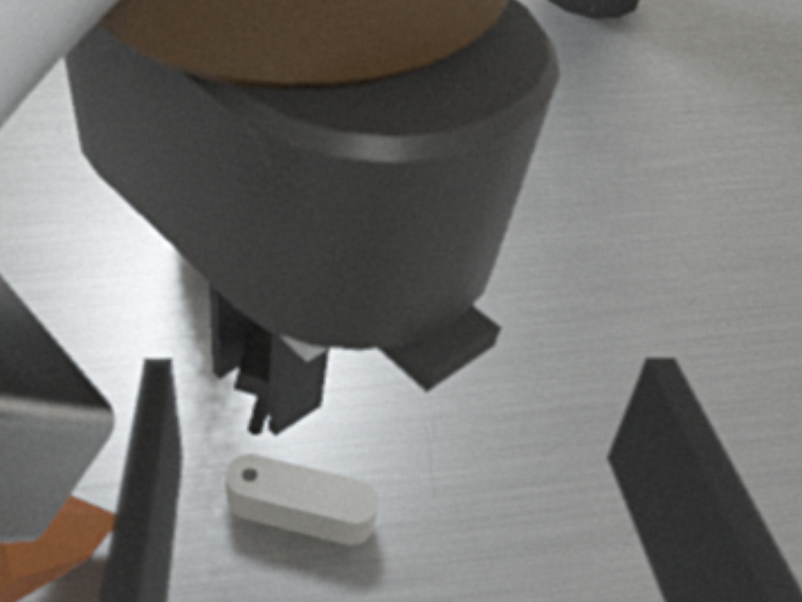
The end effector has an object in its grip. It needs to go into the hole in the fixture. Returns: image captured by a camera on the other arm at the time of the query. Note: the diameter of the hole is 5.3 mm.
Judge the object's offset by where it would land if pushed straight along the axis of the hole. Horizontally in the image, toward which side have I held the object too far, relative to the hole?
The right.
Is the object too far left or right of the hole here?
right
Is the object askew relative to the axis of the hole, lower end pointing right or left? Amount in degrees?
7.1 deg left
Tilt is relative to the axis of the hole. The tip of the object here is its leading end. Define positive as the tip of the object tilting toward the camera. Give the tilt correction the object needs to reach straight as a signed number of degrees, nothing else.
8.1
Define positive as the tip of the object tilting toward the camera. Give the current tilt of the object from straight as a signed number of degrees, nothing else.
-8.1
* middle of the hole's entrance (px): (249, 474)
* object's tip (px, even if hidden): (255, 429)
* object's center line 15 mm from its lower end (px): (262, 405)
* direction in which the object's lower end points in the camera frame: [-0.15, 0.45, 0.88]
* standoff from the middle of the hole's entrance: 26.1 mm
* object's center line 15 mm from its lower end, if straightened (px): (255, 399)
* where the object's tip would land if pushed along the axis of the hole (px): (254, 476)
